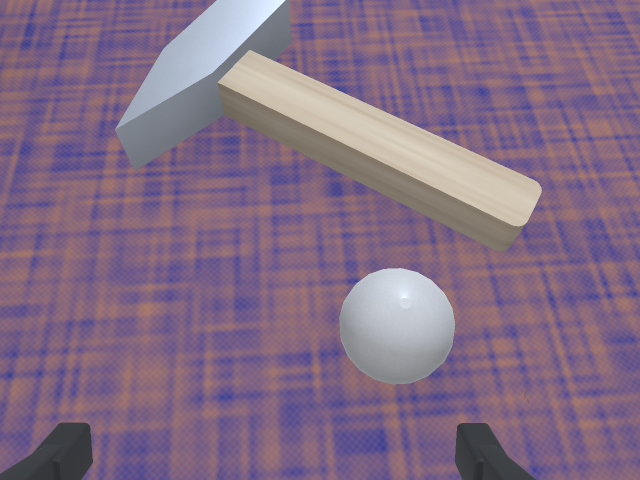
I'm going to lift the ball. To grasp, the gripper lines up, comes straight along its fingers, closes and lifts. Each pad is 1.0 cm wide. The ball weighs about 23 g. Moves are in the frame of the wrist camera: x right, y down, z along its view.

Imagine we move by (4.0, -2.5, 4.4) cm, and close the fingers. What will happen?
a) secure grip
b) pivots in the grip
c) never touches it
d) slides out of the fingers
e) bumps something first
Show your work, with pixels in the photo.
Open fingertips: (254, 327) and (533, 328)
Their height above the table: 2.3 cm
Way in: clear.
The fingers overlap it by 1.9 cm from their tips.
Width at the pads: 4.0 cm
Once gripped, the pads press on it about 10° from head-on.
Weight: about 23 g
Center of mass: (396, 325)
The pads can hold that.
Answer: a

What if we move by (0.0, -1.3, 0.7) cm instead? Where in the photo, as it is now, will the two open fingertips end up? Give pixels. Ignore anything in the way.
(103, 391) and (450, 392)
